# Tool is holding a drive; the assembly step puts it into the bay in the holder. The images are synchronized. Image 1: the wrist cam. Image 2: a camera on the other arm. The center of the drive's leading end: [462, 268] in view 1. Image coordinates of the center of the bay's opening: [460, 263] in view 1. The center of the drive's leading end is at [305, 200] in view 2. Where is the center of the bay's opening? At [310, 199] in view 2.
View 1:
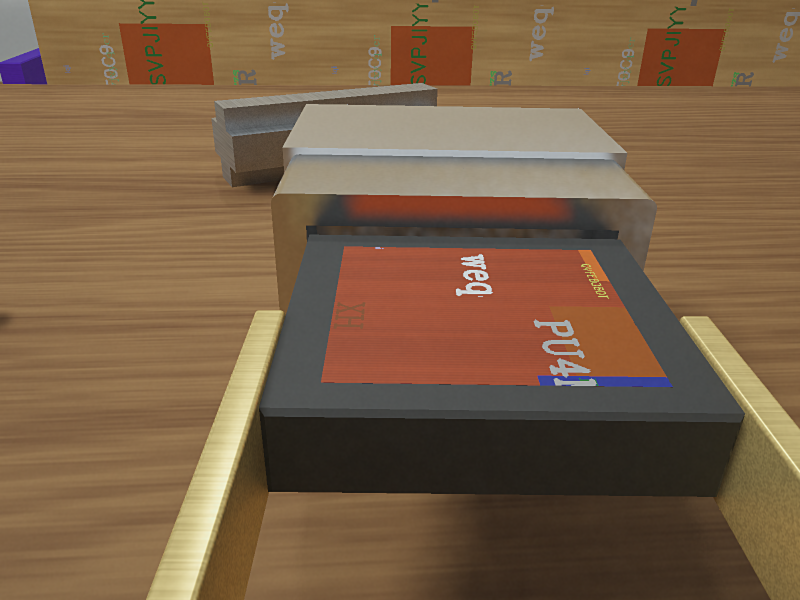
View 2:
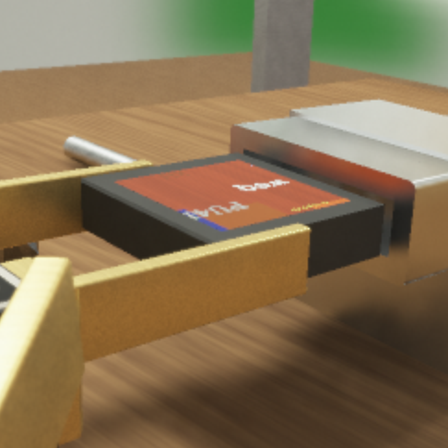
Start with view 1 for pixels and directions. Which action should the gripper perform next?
It's lined up and straight, so push it straight in.
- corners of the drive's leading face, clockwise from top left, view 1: [313, 236], [614, 241], [603, 297], [316, 293]
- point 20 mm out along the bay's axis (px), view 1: [472, 325]
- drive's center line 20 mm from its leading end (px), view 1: [474, 332]
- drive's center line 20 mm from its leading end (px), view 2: [239, 214]
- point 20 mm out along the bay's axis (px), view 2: [245, 213]
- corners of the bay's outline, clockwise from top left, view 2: [243, 148], [394, 200], [388, 257], [241, 197]
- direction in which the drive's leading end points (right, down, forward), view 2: [0.73, -0.20, 0.65]
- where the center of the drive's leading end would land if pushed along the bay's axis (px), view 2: [310, 198]
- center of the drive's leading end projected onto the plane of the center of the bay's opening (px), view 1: [461, 263]
